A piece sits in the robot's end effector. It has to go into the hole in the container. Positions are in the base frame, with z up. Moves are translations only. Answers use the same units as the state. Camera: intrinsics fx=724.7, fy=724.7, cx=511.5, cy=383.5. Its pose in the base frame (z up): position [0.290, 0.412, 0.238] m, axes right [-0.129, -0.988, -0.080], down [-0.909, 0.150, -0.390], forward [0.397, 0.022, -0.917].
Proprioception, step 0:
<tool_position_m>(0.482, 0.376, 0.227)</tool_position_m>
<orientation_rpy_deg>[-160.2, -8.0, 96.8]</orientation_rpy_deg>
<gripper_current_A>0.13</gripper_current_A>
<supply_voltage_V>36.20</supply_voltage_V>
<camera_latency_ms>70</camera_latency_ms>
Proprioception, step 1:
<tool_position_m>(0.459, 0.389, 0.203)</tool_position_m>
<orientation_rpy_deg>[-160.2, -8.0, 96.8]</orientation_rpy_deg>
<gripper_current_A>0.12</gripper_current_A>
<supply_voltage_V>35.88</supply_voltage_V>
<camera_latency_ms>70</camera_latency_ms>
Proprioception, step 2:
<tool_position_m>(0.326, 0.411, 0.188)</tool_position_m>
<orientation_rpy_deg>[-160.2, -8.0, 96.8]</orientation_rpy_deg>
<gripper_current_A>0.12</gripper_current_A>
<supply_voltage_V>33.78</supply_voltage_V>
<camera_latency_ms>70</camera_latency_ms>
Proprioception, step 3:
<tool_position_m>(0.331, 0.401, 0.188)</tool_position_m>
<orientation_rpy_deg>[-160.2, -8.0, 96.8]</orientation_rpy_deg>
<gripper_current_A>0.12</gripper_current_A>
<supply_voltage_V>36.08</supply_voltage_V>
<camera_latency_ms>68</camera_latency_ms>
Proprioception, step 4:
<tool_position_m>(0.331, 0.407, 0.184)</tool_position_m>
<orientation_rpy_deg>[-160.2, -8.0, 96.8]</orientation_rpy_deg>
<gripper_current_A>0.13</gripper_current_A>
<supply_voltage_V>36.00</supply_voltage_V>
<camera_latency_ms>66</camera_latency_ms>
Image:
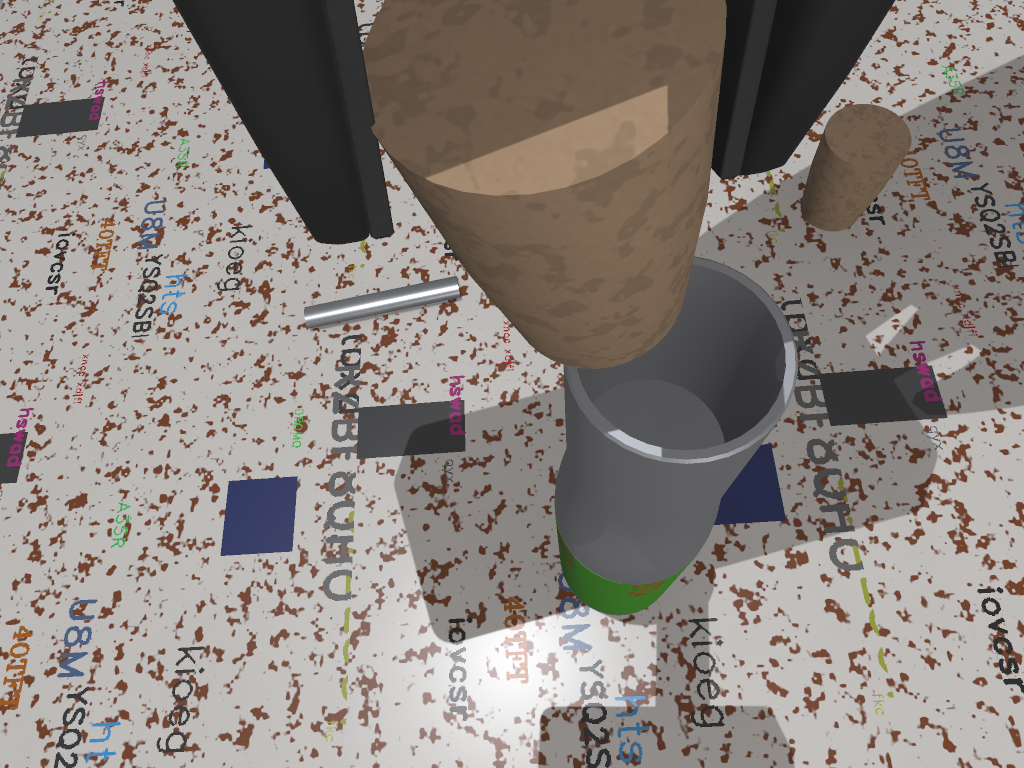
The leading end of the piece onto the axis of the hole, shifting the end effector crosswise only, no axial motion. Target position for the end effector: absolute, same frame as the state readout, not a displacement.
(0.324, 0.397, 0.184)

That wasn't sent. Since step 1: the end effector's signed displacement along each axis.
(-0.128, 0.018, -0.019)
